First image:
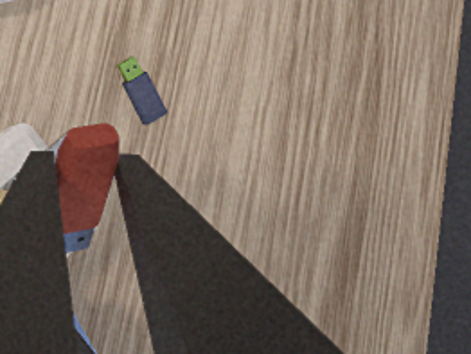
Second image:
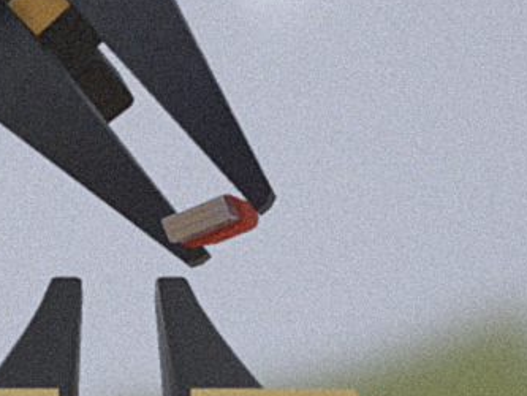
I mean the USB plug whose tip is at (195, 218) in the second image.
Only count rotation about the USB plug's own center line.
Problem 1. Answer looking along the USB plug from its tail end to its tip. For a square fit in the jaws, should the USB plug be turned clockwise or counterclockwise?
clockwise

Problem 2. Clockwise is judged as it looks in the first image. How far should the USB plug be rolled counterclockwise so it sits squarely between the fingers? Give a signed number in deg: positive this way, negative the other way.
-18.4

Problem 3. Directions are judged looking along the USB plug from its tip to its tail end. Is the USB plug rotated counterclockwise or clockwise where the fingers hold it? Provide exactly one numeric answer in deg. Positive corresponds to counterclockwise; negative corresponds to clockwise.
-18.4
